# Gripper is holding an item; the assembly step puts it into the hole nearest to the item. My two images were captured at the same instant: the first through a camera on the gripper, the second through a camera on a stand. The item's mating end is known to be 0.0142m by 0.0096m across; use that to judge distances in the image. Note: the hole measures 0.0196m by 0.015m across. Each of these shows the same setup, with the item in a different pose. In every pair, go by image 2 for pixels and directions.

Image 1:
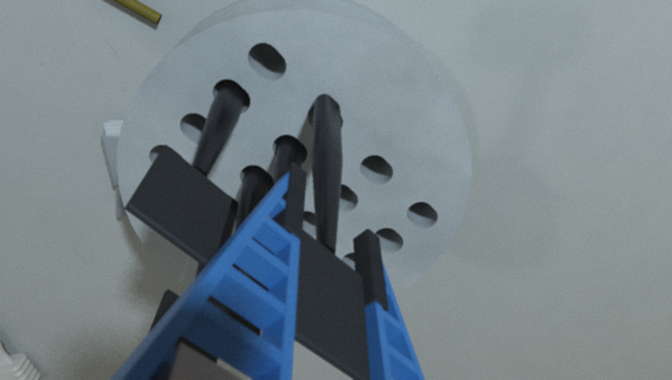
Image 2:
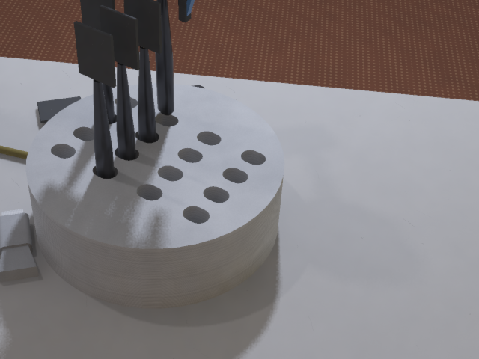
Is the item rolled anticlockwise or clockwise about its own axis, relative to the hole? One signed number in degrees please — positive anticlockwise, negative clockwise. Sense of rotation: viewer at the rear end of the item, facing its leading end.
1

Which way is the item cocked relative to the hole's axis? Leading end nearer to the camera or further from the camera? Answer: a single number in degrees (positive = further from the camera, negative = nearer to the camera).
3

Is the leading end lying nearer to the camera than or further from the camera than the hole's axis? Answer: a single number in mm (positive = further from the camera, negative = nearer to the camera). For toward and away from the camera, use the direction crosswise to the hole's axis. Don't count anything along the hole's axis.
9.0

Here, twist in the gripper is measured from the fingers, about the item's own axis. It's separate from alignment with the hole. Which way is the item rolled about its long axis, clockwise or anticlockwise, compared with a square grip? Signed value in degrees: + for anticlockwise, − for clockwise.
1

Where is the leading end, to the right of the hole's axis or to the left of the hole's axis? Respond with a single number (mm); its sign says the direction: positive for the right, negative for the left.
-0.4

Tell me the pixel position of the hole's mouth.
(166,119)

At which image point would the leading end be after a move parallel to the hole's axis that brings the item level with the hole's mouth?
(166,113)

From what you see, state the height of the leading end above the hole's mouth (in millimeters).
0.3 mm

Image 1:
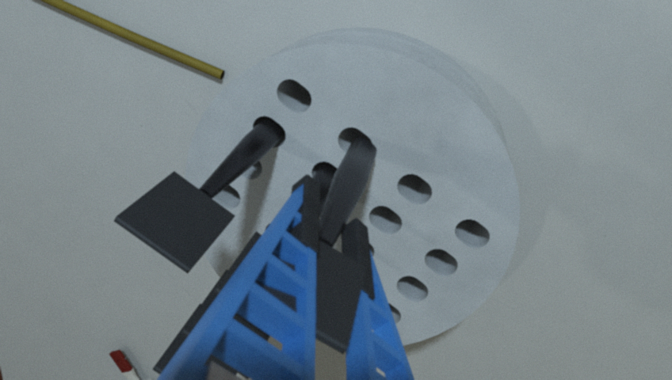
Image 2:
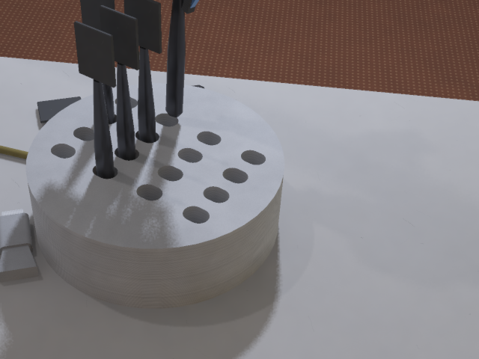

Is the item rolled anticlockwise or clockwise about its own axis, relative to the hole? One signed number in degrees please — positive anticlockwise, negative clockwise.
8

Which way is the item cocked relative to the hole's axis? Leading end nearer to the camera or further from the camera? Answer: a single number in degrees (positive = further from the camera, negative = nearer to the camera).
-5

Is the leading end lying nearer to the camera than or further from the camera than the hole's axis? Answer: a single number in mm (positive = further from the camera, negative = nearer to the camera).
0.1

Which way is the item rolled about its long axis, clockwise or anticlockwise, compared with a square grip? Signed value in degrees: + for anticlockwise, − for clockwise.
19

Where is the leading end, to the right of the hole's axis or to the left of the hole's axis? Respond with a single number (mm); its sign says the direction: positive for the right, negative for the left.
5.8

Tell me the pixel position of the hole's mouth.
(166,119)

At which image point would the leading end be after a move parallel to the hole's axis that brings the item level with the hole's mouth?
(174,119)

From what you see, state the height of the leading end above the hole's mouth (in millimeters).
4.7 mm

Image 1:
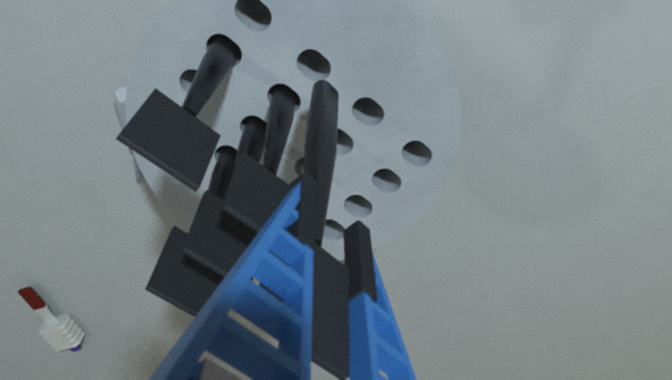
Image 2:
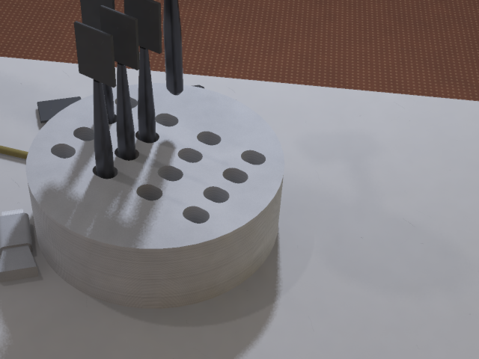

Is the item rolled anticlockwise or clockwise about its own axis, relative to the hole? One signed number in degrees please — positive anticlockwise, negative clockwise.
-4

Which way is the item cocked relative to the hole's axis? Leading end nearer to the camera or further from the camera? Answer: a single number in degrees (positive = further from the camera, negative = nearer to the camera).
2

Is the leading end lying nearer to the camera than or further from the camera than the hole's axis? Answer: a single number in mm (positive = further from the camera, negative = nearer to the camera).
-1.7

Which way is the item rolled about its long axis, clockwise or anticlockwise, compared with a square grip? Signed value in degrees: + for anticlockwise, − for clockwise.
1

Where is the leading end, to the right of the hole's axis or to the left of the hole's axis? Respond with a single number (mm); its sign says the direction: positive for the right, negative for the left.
6.8

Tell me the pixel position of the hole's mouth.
(166,119)

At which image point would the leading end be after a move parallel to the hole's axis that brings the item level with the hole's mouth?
(175,121)

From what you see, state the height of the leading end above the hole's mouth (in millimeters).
27.7 mm

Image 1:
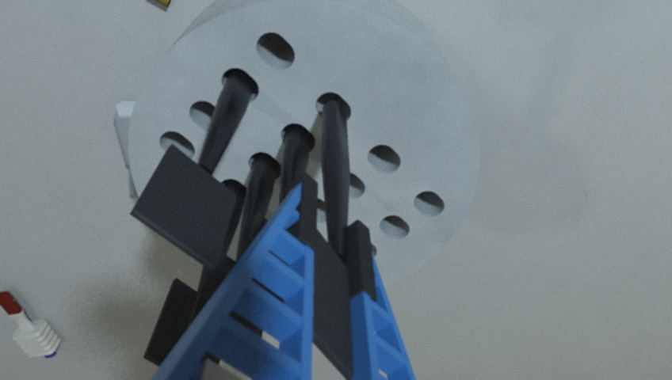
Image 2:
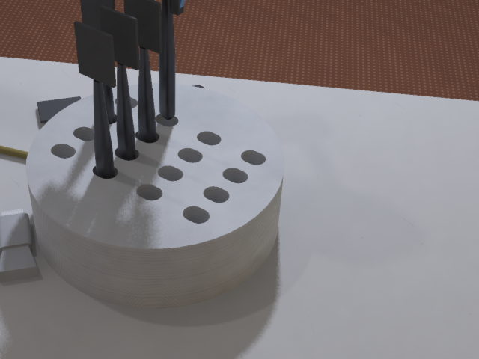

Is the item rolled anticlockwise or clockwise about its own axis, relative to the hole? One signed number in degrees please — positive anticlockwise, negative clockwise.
-12

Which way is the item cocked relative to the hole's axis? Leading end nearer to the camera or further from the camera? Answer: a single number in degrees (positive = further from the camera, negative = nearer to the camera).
-2

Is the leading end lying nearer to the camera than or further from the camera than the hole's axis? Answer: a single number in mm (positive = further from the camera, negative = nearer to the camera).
0.7

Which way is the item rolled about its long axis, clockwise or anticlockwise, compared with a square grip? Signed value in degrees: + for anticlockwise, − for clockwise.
-12

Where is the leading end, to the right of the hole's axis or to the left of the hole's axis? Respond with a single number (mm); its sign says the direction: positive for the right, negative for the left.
0.5

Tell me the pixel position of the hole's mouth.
(166,119)

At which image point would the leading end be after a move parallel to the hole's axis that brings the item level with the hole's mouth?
(167,119)

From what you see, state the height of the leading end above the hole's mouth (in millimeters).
2.4 mm

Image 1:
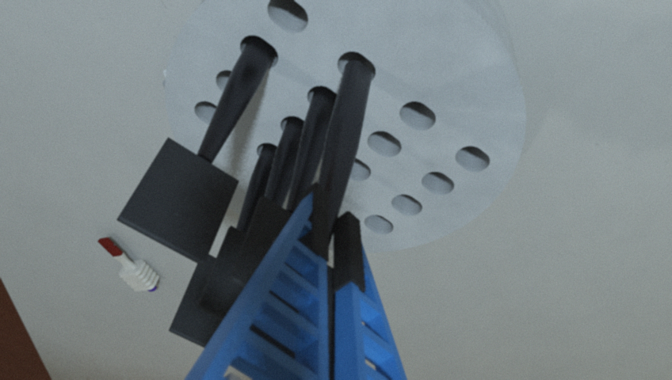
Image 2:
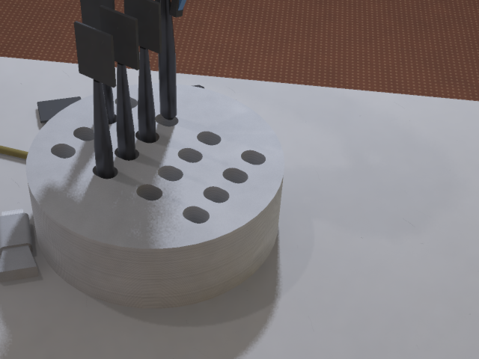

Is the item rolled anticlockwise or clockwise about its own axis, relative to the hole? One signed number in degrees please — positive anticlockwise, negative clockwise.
0

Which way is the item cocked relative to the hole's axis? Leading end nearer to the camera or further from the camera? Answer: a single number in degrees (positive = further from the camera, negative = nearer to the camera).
0

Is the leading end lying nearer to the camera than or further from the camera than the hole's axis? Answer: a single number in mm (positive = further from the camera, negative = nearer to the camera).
1.3

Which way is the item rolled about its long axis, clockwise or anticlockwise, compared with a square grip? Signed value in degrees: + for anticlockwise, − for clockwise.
8

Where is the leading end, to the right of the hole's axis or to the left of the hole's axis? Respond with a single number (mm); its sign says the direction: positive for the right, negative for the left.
1.5

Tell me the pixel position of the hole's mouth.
(166,119)

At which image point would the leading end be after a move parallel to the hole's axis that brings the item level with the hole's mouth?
(168,118)

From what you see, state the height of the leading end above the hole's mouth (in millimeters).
1.5 mm
